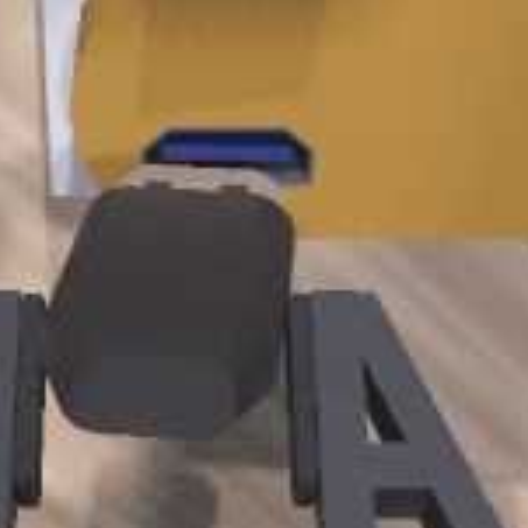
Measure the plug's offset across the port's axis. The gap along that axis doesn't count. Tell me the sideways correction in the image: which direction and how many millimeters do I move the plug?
Right, 2 mm

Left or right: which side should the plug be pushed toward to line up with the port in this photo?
right

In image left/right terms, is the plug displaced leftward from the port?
Yes

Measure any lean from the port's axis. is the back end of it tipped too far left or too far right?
left

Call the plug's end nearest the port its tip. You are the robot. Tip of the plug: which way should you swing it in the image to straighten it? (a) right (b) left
b

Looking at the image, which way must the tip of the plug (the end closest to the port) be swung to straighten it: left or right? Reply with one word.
left

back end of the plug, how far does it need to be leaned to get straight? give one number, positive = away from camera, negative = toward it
+4°

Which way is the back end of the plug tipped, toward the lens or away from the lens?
Toward the lens
